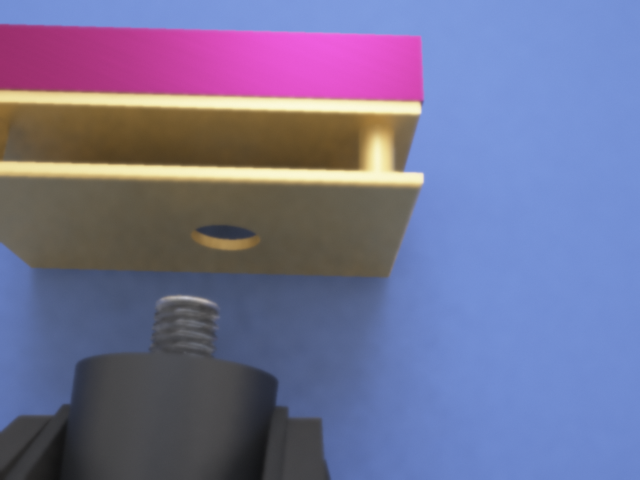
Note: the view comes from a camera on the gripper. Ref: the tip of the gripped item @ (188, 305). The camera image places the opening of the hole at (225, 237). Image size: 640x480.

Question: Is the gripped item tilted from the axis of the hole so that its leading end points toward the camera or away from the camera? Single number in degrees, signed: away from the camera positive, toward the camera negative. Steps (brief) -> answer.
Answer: If it were straight, the gripped item would be seen about 75° from end-on
It's seen about 73° from end-on
Its rear end leans 75 - 73 = 2° toward the camera, so its leading end points away from the camera
=> 2
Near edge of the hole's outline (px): (227, 225)
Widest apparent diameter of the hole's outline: 69 px
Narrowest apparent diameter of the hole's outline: 24 px
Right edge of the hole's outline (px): (259, 240)
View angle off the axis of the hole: 69°
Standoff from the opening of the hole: 11.4 mm
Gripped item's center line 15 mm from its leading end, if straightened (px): (178, 406)
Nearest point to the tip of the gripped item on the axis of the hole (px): (220, 307)
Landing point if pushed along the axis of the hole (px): (195, 236)
